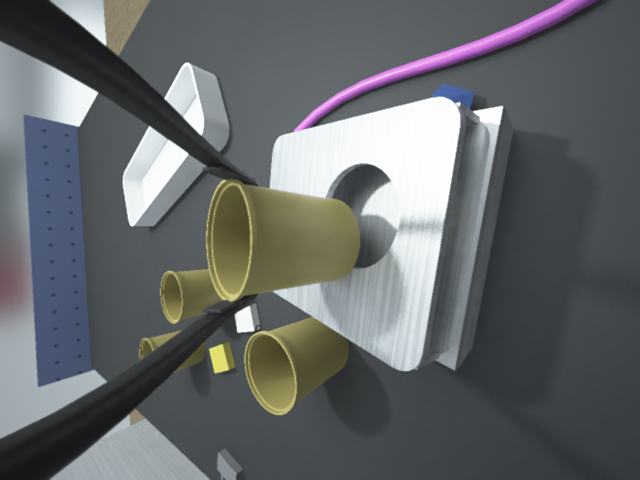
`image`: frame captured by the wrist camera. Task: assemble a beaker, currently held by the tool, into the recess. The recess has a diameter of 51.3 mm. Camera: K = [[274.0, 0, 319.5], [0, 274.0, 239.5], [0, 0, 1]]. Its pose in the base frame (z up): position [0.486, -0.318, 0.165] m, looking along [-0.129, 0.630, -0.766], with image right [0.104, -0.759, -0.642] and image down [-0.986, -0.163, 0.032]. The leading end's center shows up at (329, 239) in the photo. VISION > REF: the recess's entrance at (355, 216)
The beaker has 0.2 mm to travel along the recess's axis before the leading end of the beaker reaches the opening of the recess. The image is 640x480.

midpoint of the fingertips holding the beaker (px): (250, 239)
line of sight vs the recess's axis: 43.9 degrees
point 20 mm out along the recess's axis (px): (323, 213)
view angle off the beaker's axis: 48.9 degrees
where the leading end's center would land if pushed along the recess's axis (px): (330, 239)

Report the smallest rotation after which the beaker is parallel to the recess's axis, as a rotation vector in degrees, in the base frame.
[0, 0, 0]

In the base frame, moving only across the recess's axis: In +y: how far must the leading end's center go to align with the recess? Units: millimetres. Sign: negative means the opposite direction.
-16

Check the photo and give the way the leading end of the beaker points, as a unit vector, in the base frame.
[0.00, -0.19, -0.98]

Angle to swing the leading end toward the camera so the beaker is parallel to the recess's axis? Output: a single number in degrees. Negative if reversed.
0.0

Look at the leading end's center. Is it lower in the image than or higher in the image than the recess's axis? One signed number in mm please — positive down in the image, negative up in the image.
13

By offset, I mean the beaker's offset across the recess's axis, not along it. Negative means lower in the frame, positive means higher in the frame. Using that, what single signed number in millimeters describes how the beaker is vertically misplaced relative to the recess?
-13 mm

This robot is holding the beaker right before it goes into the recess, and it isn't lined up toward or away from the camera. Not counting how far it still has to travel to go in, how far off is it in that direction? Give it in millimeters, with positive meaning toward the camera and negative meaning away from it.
-18 mm
